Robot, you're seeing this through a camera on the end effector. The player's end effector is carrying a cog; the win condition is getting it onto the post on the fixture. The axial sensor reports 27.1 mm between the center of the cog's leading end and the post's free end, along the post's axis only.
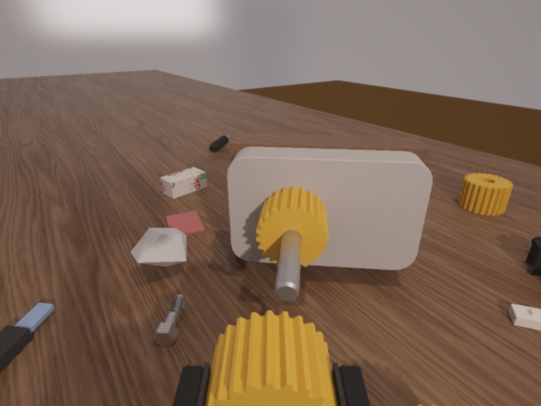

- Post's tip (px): (286, 293)
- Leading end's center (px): (271, 353)
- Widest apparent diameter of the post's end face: 19 px
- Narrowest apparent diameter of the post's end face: 15 px
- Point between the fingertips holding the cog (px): (271, 385)
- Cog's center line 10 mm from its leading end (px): (271, 381)
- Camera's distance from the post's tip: 13.8 cm
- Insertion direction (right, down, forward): [0.10, -0.43, 0.90]
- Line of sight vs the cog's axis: 49°
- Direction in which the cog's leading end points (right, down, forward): [0.00, -0.43, 0.90]
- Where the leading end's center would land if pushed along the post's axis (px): (278, 294)
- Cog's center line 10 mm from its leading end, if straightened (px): (267, 381)
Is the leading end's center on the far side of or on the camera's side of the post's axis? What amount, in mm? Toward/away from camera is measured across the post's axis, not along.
1.1 mm to the far side
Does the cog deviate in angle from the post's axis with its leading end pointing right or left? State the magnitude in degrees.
6° left
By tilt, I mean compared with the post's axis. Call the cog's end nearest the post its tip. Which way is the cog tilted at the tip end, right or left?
Left
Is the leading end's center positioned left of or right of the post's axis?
Left
